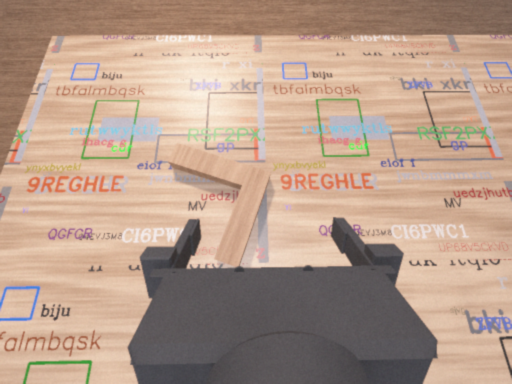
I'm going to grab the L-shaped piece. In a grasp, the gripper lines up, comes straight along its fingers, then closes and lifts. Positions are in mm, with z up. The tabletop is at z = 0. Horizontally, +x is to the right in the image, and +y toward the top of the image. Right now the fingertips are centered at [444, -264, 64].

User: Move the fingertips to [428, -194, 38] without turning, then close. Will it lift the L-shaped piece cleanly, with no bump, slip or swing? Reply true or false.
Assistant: false

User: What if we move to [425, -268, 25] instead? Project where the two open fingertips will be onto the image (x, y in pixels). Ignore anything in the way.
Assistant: [188, 240] and [297, 239]

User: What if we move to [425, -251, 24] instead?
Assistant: [189, 222] and [295, 220]

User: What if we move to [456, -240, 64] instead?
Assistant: [218, 198] and [343, 196]

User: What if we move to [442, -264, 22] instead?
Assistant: [208, 236] and [315, 234]

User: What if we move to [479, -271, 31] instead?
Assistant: [247, 242] and [359, 241]

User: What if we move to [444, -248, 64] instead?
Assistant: [202, 208] and [329, 206]

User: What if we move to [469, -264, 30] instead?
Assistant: [237, 234] and [347, 233]
